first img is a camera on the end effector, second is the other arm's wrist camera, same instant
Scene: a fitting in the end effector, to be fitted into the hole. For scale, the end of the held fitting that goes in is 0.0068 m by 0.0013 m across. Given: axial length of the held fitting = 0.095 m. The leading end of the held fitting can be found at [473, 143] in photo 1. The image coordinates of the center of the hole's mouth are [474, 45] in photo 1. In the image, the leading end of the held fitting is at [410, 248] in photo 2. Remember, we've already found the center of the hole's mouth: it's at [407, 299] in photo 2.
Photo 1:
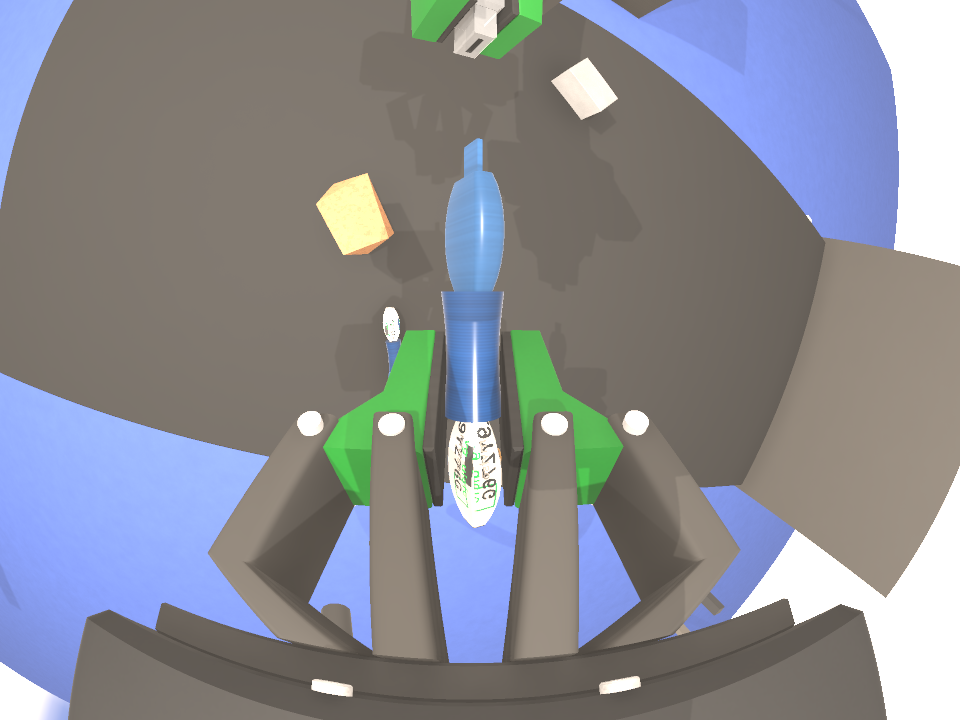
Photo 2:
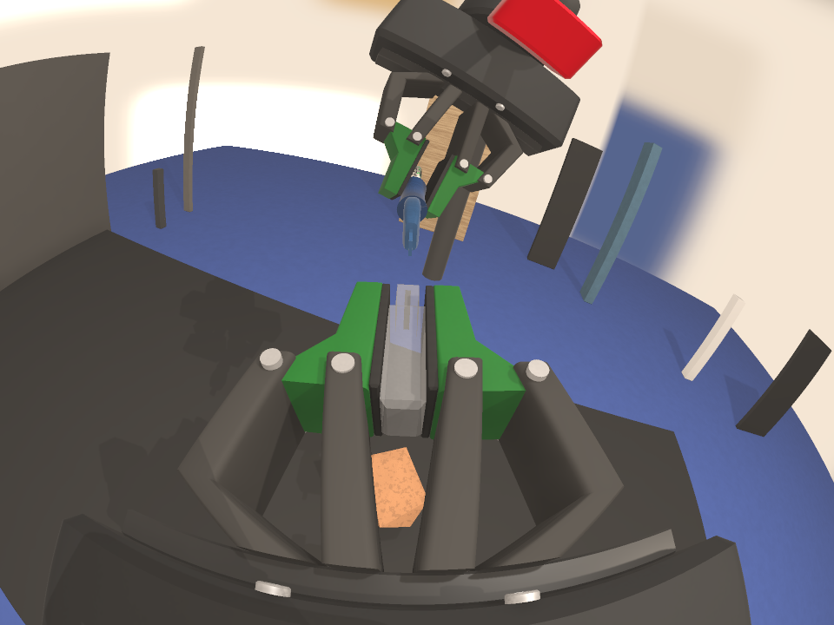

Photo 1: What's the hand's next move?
It's lined up and straight, so push it straight in.
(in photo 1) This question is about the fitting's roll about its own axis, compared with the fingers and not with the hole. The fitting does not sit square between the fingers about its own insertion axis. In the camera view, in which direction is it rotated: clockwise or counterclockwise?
Clockwise
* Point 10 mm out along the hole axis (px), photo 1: [474, 75]
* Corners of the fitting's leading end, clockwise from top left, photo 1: [464, 147], [477, 137], [482, 138], [469, 148]
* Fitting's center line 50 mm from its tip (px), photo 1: [472, 355]
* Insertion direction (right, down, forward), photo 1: [0.00, -0.98, -0.17]
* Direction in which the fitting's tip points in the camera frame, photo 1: [0.00, -0.98, -0.17]
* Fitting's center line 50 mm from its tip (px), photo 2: [412, 198]
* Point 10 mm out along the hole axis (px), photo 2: [408, 279]
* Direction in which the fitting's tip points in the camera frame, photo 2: [0.00, 0.67, -0.75]
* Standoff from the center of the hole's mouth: 30 mm
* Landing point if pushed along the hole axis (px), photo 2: [407, 299]
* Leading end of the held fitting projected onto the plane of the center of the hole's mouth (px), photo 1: [474, 45]
